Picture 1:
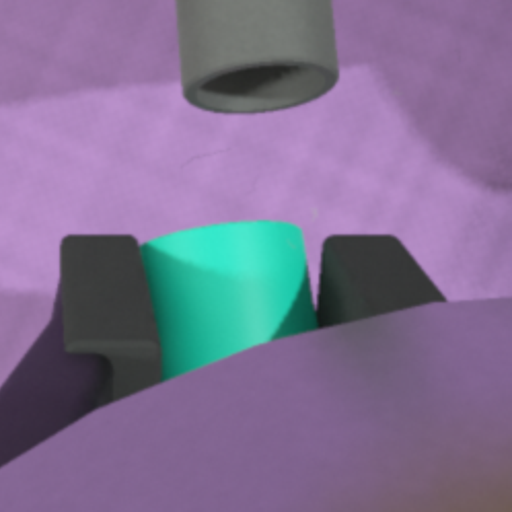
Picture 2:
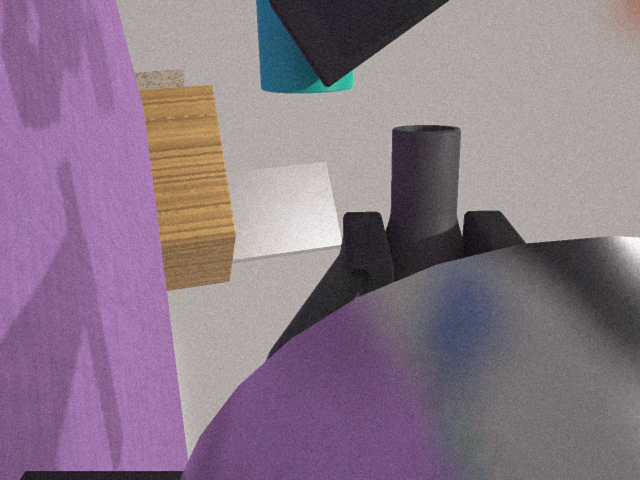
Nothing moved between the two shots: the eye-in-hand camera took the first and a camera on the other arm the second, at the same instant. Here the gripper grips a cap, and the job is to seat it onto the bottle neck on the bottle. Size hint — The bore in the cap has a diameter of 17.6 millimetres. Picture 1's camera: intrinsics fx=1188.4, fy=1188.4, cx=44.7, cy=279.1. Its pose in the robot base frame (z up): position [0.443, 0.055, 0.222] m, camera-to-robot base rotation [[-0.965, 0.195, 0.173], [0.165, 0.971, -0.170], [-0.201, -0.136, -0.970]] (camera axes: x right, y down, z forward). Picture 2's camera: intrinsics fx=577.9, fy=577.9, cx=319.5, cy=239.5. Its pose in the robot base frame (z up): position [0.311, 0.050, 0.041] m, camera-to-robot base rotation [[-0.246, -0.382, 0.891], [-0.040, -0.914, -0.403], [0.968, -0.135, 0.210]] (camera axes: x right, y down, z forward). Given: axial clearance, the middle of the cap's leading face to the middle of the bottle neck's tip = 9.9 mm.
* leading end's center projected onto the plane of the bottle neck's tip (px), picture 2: (308, 130)
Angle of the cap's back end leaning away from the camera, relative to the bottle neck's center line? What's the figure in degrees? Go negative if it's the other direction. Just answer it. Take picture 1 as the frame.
+1.0
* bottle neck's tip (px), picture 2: (426, 128)
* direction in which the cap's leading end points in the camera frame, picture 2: [0.02, 0.93, 0.36]
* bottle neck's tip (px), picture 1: (260, 89)
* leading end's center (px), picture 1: (215, 242)
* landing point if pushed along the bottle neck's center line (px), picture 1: (209, 168)
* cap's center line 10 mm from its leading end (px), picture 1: (226, 319)
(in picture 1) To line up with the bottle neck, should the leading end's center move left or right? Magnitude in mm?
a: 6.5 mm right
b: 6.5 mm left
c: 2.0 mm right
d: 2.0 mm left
a
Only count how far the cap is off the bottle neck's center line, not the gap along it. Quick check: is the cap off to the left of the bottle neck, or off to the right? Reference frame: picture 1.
It's off to the left.
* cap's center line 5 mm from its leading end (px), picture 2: (306, 66)
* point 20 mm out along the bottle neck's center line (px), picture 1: (276, 274)
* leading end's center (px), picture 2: (307, 88)
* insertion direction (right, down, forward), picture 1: [-0.05, -0.98, 0.20]
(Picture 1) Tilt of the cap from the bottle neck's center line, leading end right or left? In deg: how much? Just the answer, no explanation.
left, 3.8 deg
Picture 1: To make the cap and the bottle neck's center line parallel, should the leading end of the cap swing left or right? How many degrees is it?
right, 3.8 deg
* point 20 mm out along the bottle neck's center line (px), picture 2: (429, 40)
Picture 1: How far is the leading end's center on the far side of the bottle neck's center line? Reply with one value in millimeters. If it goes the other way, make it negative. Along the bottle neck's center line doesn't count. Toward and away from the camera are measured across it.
+27.7
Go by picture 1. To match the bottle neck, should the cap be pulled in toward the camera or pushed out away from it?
Pulled in
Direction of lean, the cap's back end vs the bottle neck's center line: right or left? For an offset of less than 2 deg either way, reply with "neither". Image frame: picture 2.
neither
